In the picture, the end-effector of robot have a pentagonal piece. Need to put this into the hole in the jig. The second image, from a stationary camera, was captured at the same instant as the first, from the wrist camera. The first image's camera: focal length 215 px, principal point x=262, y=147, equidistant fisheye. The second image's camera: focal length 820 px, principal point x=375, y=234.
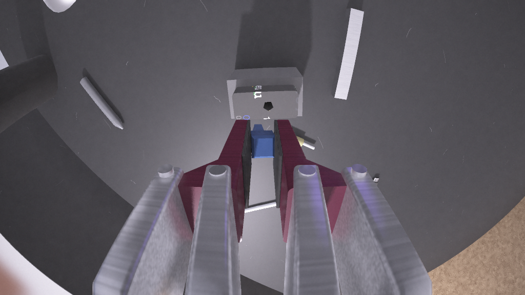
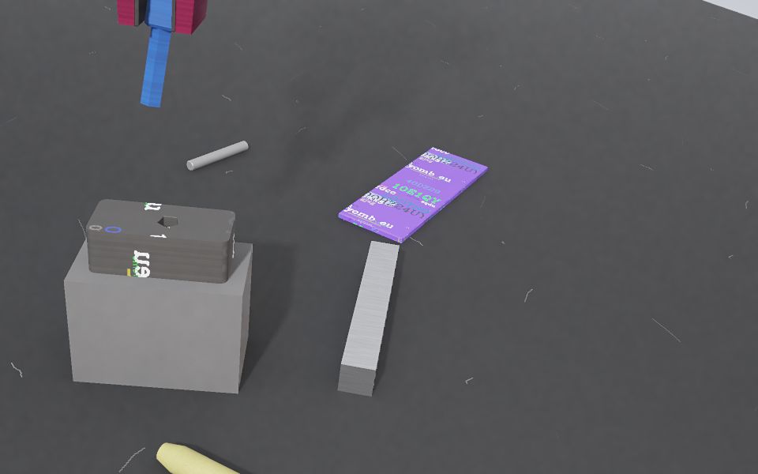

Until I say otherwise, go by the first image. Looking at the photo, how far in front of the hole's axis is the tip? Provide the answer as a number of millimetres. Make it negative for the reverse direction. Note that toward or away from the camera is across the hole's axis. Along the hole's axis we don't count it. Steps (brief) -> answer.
The first image: tip at x=258, y=128, hole at x=268, y=106
The second image: tip at x=150, y=104, hole at x=168, y=221
Let g be the gap along the axis, d the offset away from the first image's camera, and s the offset to the right in the first image
s ≈ -6.4 mm
In the first image it looks 13.7 mm out along the axis: 0.35 g + 0.94 d + 0.05 s = 13.7
In the second image it looks 40.8 mm out along the axis: 0.85 g - 0.5 d - 0.14 s = 40.8
Solving: g = 45.7 mm, d = -2.1 mm
Answer: 2.1
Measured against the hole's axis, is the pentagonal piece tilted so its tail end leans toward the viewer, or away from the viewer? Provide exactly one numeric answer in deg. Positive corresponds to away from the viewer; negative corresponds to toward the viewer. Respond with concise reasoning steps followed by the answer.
Tip at x=258, y=128
30 mm back along its center line: x=261, y=142
If it were straight, that would be at x=255, y=156
The difference has a component of 13.9 px toward the viewer
At about 1.79 px/mm, that's 13.9 / 1.79 = 7.8 mm
Its tail end leans asin(7.8 / 30) = 15° that way, so its tip points away from the viewer
Answer: -15
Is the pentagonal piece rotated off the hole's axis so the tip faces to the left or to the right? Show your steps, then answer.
Tip at x=258, y=128
30 mm back along its center line: x=261, y=142
If it were straight, that would be at x=255, y=156
The difference has a component of 5.7 px to the right
At about 2.11 px/mm, that's 5.7 / 2.11 = 2.7 mm
Its tail end leans asin(2.7 / 30) = 5° that way, so its tip points to the left
Answer: left
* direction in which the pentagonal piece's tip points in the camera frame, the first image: [-0.08, -0.29, 0.95]
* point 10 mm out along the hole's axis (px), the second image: x=168, y=198
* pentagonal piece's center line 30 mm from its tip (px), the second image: x=163, y=18
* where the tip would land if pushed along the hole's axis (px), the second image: x=153, y=216
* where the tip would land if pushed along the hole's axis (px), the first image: x=260, y=103
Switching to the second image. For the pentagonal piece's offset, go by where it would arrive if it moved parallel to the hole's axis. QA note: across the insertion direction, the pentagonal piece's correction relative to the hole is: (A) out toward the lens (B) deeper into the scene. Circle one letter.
A
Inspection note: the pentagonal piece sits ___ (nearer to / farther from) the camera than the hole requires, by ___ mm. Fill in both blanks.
Farther from, 3.8 mm
